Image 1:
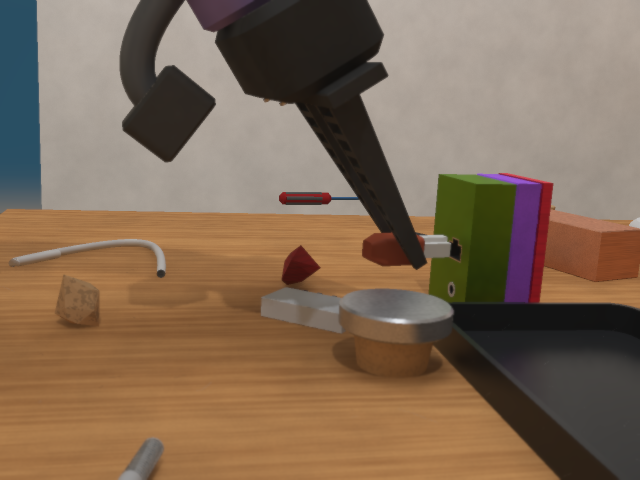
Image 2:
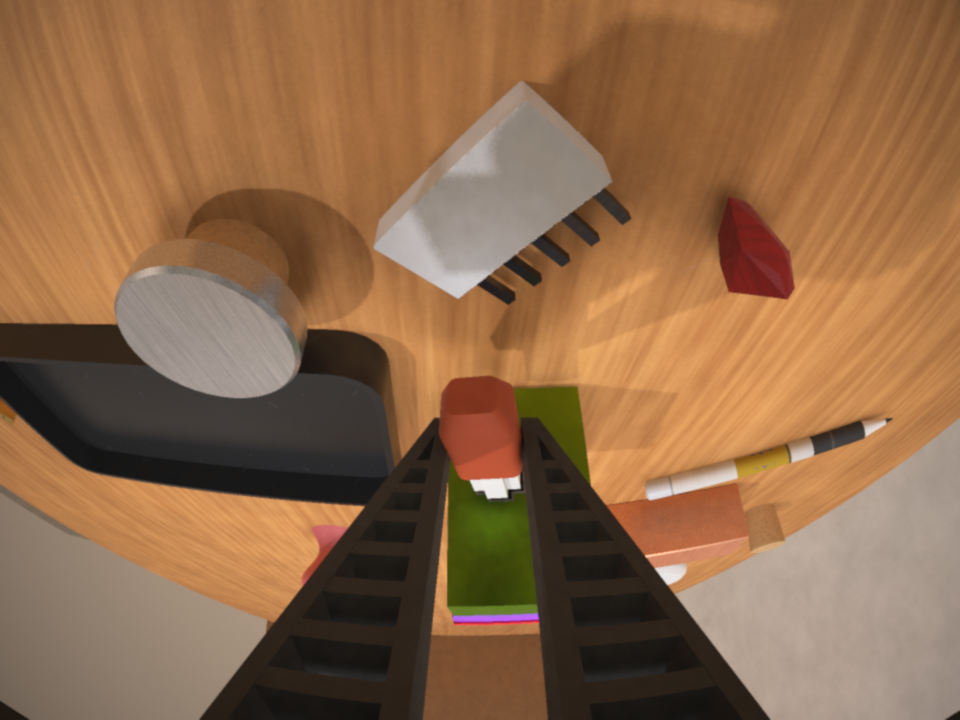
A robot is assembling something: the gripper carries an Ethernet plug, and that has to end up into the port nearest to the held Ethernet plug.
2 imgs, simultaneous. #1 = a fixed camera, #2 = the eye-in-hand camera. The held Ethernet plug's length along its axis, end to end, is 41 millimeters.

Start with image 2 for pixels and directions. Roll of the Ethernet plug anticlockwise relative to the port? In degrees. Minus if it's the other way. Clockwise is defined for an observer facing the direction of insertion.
-1
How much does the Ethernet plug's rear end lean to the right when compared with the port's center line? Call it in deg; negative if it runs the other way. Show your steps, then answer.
Tip at [497, 478]
30 mm back along its center line: [480, 423]
If it were straight, that would be at [497, 421]
The difference has a component of 17.2 px to the left
At about 4.92 px/mm, that's 17.2 / 4.92 = 3.5 mm
Its rear end leans asin(3.5 / 30) = 7° that way, so its tip points to the right
=> -7
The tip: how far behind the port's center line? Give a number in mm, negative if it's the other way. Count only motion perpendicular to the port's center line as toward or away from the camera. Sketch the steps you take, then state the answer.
Image 2: tip at [497, 478], port at [500, 479]
Image 1: tip at [443, 247], port at [454, 251]
Let g be the gap along the axis, d the offset away from image 2's camera, and s the offset to the right in image 2
s ≈ -0.8 mm
In image 2 it looks 0.3 mm out along the axis: 0.38 g + 0.93 d + 0.01 s = 0.3
In image 1 it looks 5.1 mm out along the axis: 0.89 g + 0.12 d + 0.44 s = 5.1
Solving: g = 6.4 mm, d = -2.3 mm
=> -2.3
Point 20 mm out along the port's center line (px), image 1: [416, 251]
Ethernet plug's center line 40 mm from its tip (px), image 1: [368, 250]
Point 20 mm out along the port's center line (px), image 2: [501, 447]
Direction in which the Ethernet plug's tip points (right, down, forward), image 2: [0.14, 0.58, 0.80]
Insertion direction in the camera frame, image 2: [0.02, 0.59, 0.80]
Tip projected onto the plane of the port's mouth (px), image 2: [497, 487]
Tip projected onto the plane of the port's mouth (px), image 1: [456, 247]
